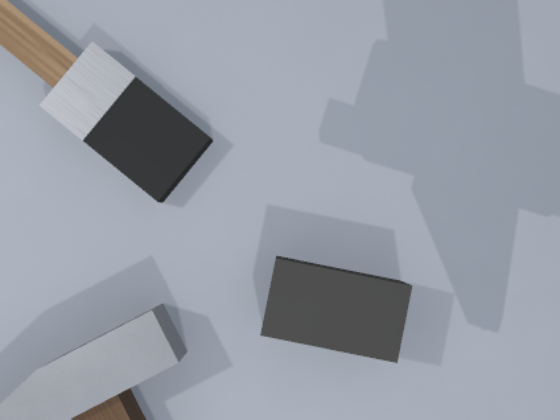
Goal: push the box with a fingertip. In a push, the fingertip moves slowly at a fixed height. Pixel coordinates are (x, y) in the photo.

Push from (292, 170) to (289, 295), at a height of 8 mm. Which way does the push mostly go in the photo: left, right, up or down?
down

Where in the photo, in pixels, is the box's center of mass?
(334, 306)

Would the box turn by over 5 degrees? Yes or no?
Yes
